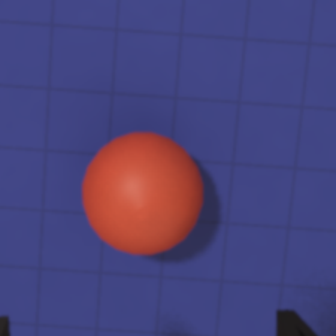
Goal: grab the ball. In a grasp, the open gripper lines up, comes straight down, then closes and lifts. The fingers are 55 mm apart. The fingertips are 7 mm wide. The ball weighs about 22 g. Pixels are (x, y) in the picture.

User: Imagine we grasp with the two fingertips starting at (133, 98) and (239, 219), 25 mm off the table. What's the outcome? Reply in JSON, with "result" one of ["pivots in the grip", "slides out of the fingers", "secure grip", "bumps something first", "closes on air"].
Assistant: {"result": "slides out of the fingers"}
